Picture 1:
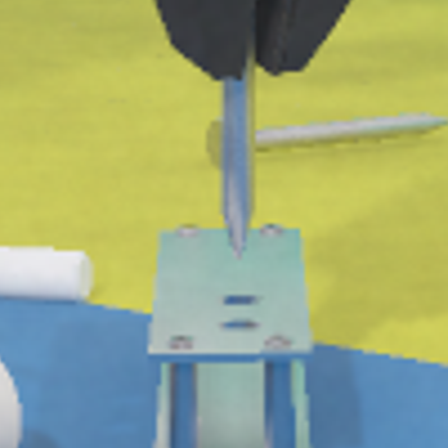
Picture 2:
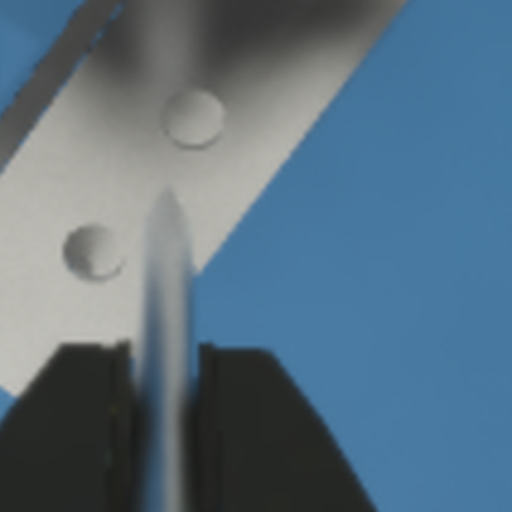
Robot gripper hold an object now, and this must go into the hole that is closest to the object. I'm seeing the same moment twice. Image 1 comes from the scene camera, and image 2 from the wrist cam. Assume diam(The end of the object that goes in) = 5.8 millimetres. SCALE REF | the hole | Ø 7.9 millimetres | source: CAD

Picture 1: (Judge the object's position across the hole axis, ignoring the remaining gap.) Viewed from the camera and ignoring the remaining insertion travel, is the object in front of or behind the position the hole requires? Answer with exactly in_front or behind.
in_front
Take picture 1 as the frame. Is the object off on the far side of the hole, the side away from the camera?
No
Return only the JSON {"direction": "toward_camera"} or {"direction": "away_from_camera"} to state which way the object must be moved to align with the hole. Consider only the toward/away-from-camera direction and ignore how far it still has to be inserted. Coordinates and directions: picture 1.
{"direction": "away_from_camera"}
